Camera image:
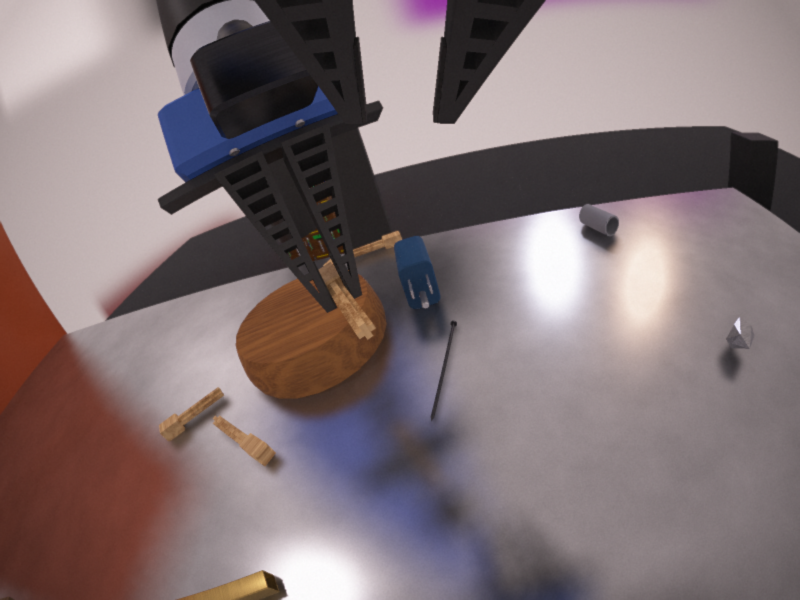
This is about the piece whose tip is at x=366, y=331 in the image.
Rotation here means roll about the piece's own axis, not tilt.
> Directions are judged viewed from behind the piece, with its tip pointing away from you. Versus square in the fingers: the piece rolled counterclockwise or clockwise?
Clockwise
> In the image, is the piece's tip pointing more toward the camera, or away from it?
Toward
